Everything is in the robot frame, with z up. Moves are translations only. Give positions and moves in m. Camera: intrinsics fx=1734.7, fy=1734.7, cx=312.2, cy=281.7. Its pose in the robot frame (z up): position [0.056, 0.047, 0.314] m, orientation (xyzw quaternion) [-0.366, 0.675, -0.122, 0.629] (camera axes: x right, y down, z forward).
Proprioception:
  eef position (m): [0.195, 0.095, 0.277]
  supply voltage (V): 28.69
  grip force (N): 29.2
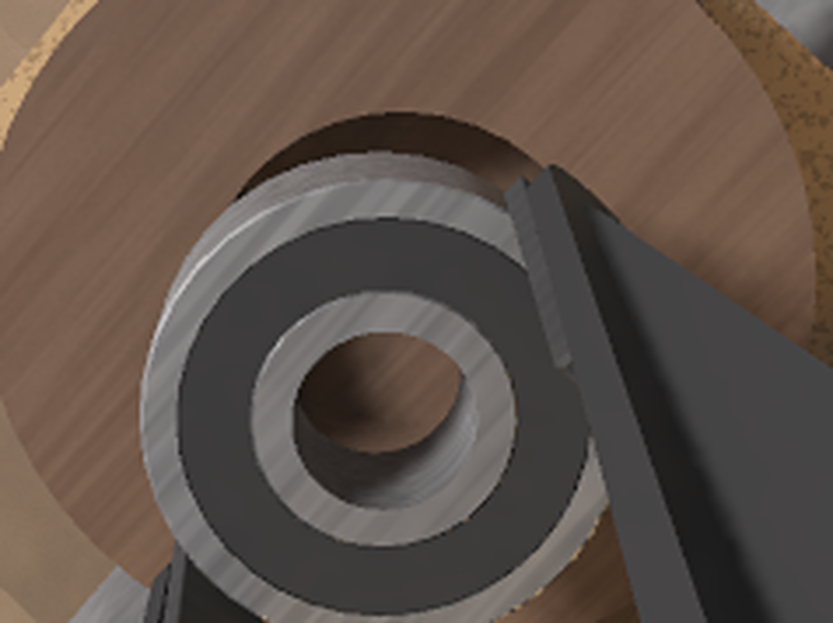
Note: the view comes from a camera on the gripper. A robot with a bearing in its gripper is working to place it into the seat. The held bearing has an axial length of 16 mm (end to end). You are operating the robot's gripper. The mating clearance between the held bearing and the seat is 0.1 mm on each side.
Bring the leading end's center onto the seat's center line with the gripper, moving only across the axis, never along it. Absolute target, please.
[0.195, 0.095, 0.275]
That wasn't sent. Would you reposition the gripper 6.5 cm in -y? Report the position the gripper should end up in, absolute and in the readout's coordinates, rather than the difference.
[0.195, 0.030, 0.277]
